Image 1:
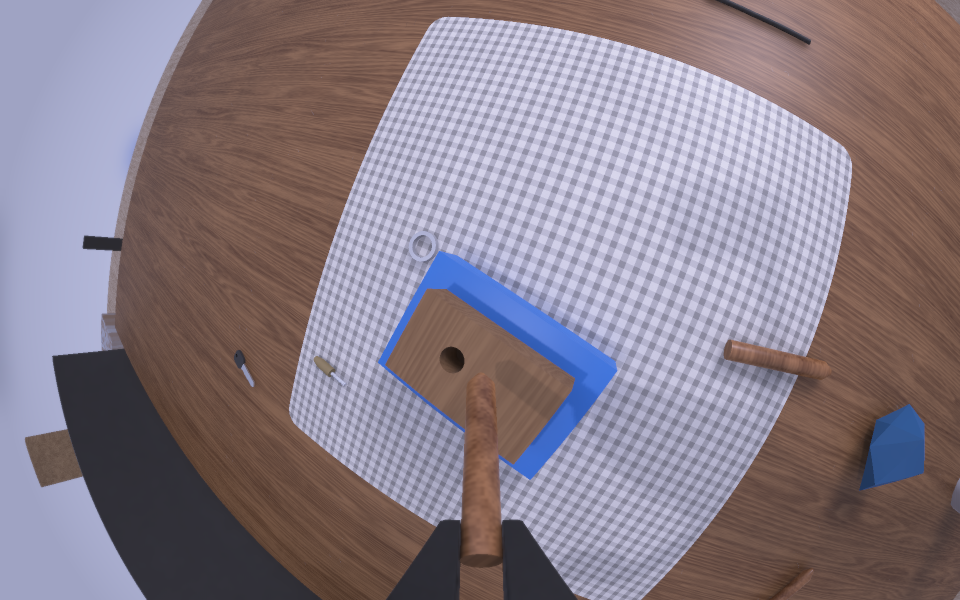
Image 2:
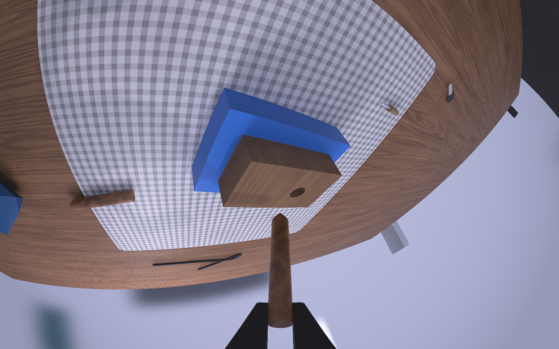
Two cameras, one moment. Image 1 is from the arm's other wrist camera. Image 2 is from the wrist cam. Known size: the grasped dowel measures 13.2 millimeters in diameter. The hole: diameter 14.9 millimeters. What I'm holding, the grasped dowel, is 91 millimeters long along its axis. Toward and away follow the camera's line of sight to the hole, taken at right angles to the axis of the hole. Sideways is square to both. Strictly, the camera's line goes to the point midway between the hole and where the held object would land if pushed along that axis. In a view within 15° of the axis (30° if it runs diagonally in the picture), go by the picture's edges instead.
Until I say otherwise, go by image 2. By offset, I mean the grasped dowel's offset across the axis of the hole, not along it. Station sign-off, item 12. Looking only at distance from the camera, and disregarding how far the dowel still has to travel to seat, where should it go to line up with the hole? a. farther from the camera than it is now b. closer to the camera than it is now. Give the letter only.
a
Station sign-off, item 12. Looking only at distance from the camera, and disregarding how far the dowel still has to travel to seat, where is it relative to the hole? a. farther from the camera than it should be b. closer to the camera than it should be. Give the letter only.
b
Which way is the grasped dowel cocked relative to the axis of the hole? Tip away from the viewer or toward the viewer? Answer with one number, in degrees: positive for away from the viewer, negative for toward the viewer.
31
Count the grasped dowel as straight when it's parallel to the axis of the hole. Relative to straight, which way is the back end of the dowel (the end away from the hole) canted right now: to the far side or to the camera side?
Camera side
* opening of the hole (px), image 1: (451, 360)
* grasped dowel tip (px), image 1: (480, 376)
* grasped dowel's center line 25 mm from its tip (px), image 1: (481, 413)
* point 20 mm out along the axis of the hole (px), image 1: (435, 367)
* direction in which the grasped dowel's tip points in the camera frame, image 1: [0.00, -0.46, 0.89]
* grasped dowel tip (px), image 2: (280, 215)
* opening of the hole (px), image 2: (297, 192)
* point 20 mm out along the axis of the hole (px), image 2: (306, 211)
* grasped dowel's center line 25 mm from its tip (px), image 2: (280, 236)
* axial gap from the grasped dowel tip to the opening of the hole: 17 mm
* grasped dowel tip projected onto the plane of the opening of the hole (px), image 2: (273, 198)
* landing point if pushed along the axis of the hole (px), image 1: (491, 369)
